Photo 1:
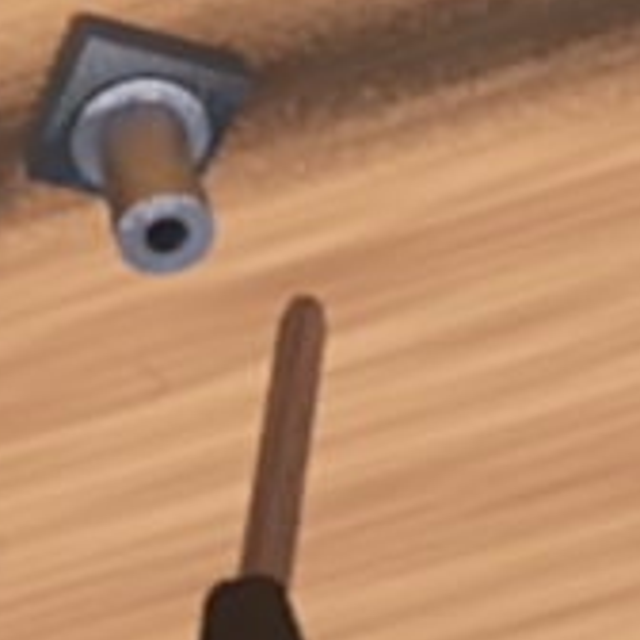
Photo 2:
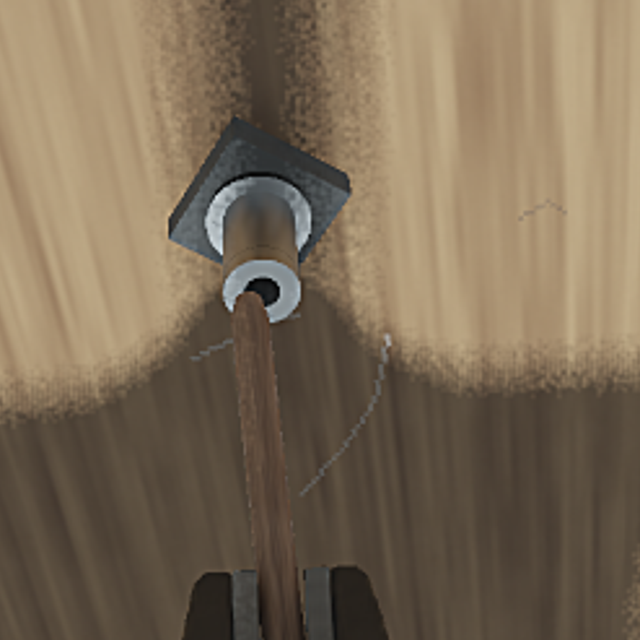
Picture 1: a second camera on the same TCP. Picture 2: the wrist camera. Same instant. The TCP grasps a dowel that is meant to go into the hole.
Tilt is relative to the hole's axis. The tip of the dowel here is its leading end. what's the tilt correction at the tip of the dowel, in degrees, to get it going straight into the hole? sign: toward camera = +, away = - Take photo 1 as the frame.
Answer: -1.9°
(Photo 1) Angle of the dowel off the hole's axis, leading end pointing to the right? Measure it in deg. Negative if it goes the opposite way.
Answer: +19.2
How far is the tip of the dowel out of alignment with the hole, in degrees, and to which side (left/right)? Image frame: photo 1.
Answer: 19.2 degrees, right
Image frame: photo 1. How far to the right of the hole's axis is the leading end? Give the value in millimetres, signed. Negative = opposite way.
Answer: +9.8
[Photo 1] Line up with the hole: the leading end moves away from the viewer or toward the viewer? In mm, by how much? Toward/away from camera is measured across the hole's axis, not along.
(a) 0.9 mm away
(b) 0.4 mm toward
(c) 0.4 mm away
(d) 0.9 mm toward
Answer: a
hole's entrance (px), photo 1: [165, 235]
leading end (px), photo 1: [305, 306]
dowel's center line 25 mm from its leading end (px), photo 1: [268, 548]
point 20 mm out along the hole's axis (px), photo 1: [205, 386]
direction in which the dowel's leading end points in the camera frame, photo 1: [0.21, -0.68, 0.70]
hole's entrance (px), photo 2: [262, 292]
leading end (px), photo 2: [247, 299]
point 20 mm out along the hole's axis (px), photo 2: [266, 399]
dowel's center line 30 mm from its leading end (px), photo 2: [274, 552]
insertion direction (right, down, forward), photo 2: [0.01, -0.67, 0.74]
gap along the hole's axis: 15.1 mm
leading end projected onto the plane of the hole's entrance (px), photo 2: [245, 222]
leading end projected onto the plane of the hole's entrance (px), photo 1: [269, 196]
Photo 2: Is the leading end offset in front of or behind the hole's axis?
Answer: in front
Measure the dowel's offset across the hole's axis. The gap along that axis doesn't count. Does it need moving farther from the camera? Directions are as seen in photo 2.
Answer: Yes.
